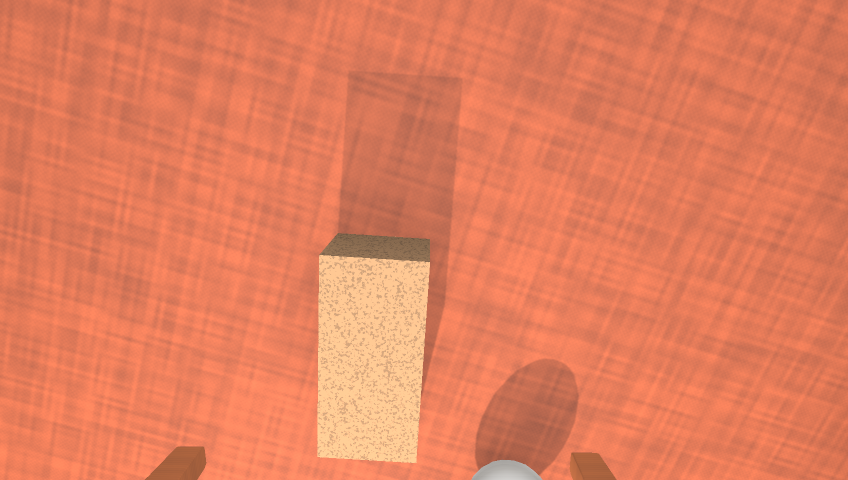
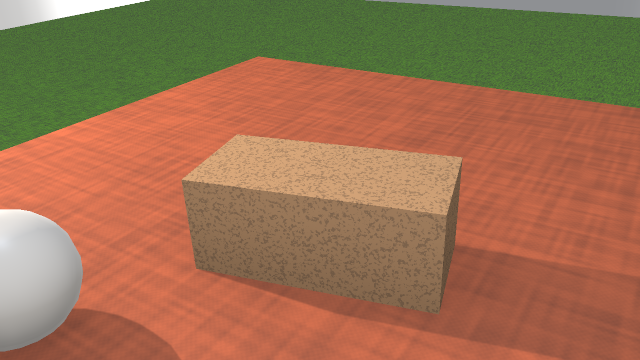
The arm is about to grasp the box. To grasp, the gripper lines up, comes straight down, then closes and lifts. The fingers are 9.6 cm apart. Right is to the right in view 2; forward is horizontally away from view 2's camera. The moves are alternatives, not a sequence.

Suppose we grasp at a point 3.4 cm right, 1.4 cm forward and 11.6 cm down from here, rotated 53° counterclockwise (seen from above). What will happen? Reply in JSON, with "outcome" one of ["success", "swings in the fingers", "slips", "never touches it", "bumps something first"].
{"outcome": "slips"}

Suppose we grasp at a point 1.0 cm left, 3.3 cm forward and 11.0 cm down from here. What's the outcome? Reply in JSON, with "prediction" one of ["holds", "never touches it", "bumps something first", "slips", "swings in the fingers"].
{"prediction": "holds"}

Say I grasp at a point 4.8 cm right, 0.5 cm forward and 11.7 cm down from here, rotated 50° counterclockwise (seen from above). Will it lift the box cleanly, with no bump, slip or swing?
No.

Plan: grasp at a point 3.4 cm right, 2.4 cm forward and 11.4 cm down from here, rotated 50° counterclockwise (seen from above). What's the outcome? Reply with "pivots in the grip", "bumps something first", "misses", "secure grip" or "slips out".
slips out

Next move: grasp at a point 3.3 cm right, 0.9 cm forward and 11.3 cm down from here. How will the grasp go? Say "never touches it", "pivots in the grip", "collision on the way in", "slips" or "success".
success

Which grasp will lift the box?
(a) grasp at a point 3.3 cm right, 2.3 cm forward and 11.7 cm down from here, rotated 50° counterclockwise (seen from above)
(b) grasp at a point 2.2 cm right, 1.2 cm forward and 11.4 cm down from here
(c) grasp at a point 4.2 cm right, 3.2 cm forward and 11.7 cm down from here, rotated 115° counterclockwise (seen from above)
(b)

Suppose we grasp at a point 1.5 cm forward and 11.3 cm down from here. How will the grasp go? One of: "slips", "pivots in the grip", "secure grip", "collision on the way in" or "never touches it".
secure grip

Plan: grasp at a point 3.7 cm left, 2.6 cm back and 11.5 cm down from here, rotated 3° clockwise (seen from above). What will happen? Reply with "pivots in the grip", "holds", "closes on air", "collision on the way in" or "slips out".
collision on the way in
